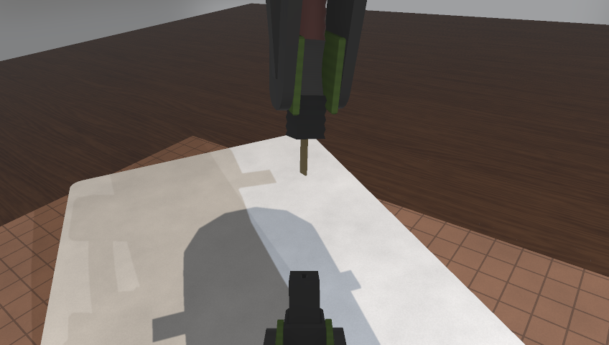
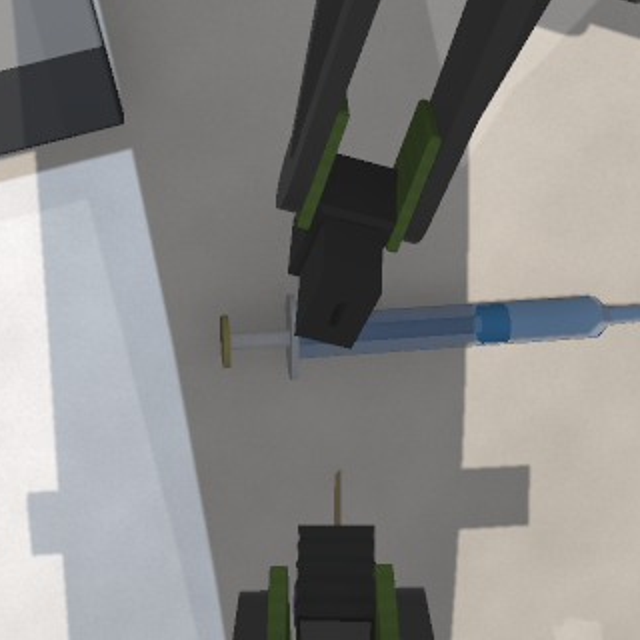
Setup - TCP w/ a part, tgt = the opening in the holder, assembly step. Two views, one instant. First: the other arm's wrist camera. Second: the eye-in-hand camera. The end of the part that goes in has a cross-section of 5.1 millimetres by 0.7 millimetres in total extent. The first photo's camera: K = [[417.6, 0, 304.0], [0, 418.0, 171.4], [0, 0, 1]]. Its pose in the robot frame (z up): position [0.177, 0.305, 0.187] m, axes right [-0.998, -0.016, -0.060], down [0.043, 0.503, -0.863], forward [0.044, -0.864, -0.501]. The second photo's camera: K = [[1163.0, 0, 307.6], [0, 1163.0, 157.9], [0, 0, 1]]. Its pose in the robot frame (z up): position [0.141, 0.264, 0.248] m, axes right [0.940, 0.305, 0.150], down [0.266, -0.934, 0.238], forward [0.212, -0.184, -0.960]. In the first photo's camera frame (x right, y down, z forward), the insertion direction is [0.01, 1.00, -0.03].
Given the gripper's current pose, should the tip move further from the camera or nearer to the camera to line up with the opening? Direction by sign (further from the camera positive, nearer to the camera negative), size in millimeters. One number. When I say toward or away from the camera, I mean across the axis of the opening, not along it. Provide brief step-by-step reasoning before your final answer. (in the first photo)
The first photo: tip at (303, 174), opening at (304, 275)
The second photo: tip at (337, 485), opening at (337, 315)
Let g be the gap along the axis, d the offset away from the first photo's camera, and s the offset to the right in the first photo
s ≈ 0.2 mm
In the first photo it looks 27.2 mm out along the axis: 0.98 g + 0.22 d = 27.2
In the second photo it looks 19.4 mm out along the axis: 0.78 g + 0.61 d - 0.17 s = 19.4
Solving: g = 28.9 mm, d = -5.1 mm
So: +5.1
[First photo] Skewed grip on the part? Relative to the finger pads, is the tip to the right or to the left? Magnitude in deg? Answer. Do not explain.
2° left
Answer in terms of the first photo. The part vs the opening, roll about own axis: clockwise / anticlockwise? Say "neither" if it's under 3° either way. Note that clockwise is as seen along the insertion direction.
Anticlockwise
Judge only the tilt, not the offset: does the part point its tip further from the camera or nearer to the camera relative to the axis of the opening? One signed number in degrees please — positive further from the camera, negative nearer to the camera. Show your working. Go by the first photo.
If it were straight, the part would be seen about 91° from end-on
It's seen about 78° from end-on
Its tail end leans 91 - 78 = 13° nearer to the camera, so its tip points further from the camera
So: +13
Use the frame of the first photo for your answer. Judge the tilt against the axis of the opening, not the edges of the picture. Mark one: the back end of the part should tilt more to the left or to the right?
left
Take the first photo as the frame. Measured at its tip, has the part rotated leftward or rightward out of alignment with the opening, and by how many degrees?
Leftward, 2°
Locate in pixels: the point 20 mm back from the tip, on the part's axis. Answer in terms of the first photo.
(305, 100)
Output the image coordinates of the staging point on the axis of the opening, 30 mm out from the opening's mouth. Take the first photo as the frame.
(303, 170)
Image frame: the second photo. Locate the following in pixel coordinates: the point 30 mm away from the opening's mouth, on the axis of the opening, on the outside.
(325, 514)
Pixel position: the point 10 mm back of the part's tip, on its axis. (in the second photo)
(337, 554)
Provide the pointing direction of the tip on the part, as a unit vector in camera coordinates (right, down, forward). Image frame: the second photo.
[0.03, -0.50, 0.86]
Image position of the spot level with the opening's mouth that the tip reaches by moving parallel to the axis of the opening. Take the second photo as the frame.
(347, 292)
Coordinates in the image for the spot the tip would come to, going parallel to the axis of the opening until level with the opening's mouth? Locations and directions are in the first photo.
(304, 279)
